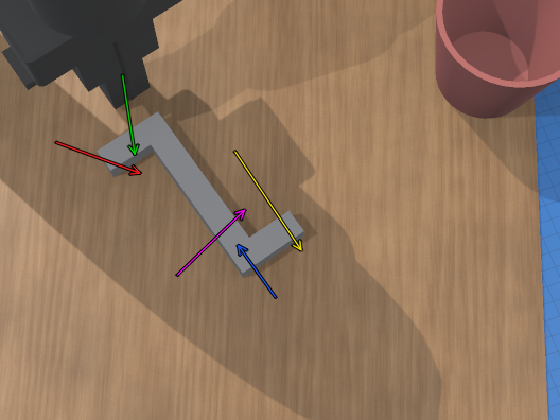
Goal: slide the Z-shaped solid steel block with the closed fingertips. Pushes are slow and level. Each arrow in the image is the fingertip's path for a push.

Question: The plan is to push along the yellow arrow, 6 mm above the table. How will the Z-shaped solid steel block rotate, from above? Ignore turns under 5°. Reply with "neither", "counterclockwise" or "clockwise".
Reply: clockwise
